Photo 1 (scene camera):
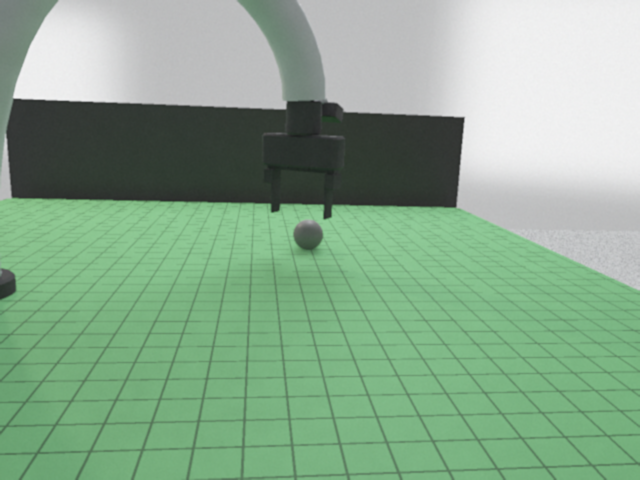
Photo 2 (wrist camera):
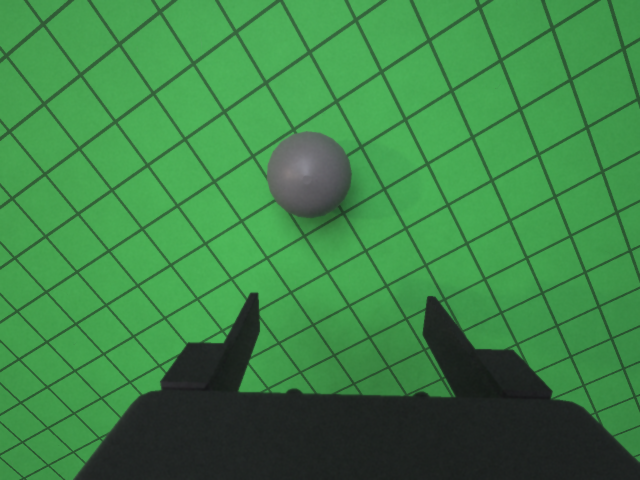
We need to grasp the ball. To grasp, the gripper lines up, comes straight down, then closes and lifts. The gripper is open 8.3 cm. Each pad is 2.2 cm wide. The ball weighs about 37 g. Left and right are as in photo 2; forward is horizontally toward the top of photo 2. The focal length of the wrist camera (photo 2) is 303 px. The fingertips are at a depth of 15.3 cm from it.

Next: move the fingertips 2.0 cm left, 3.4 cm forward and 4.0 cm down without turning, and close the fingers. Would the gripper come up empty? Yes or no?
Yes

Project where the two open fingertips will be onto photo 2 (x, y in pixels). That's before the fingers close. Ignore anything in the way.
(236, 227) and (374, 230)

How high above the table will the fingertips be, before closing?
2.7 cm
